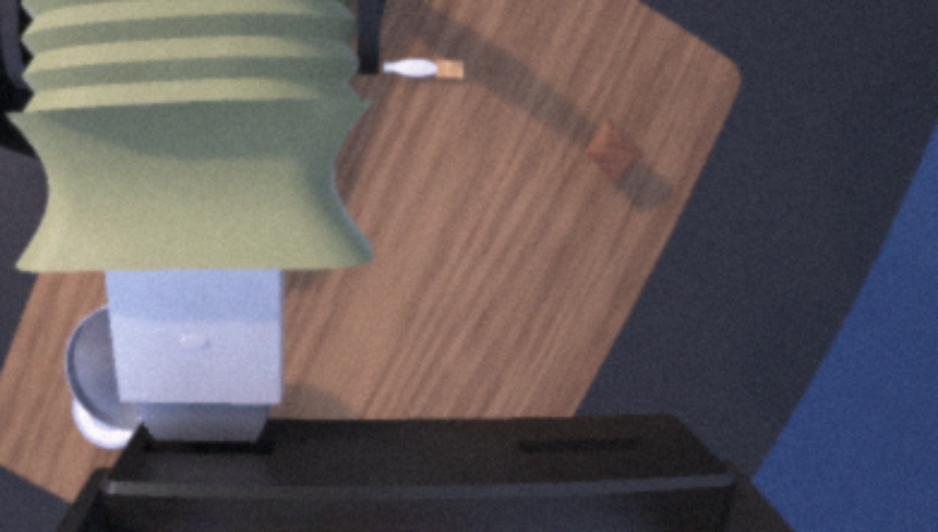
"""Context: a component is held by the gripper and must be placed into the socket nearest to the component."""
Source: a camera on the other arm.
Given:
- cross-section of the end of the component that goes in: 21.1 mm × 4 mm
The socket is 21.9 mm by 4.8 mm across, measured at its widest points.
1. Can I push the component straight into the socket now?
Yes. It's lined up and straight, so push it straight in.

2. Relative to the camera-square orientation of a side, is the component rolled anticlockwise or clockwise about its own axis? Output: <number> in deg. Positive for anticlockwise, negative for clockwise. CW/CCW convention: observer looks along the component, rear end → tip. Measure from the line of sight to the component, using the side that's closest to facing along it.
-12

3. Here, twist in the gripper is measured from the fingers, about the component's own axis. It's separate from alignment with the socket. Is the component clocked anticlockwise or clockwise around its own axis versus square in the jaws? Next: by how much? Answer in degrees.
0 degrees

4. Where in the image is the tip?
[206, 436]

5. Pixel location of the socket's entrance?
[207, 447]

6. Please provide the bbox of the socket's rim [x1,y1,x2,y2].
[139, 440, 275, 454]

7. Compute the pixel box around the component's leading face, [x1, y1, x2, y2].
[155, 431, 258, 441]

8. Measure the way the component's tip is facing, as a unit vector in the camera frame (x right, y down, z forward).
[0.00, 0.96, 0.27]

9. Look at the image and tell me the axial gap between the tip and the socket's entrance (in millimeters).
2

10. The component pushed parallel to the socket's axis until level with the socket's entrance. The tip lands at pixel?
[207, 447]

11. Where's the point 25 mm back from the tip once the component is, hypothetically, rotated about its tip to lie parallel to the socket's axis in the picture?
[197, 285]

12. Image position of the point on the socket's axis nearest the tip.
[206, 436]
